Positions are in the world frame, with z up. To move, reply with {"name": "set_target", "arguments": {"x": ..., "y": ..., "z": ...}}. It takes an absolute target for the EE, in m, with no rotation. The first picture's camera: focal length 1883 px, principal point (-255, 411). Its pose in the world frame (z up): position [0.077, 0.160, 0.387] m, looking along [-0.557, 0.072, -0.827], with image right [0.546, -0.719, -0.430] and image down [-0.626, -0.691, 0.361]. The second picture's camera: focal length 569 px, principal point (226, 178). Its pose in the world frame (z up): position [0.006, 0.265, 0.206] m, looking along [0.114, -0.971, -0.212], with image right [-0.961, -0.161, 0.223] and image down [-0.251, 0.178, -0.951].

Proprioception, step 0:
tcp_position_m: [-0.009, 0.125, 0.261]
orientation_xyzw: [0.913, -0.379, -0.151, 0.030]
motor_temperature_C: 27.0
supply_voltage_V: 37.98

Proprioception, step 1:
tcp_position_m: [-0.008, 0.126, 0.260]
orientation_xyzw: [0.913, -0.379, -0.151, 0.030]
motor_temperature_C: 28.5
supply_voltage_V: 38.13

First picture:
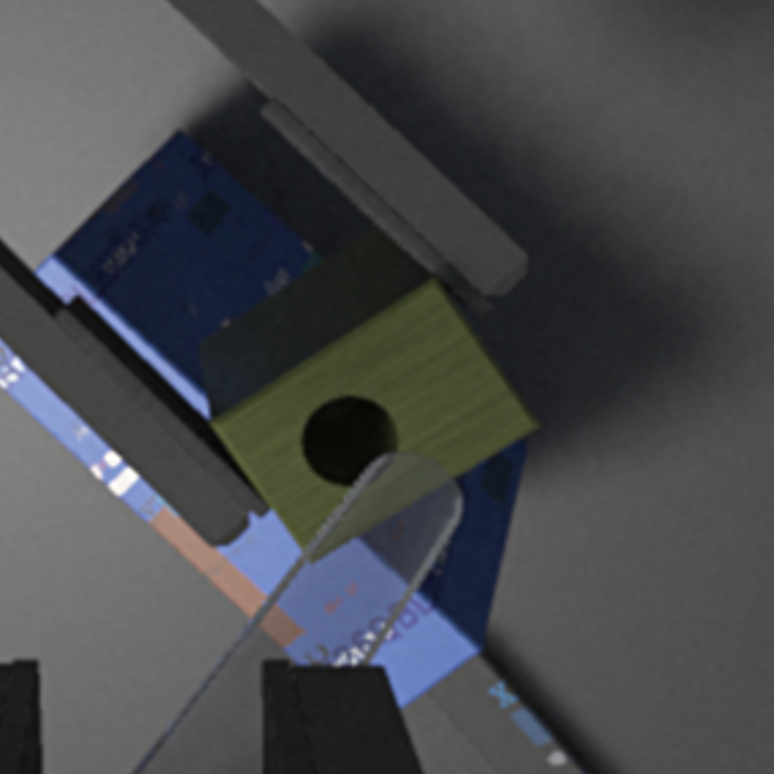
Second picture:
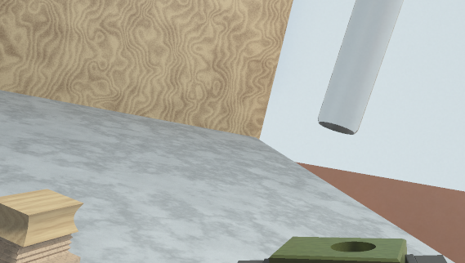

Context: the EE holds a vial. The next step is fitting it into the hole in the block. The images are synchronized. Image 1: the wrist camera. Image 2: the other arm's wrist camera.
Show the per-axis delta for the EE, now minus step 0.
[0.001, 0.001, -0.001]
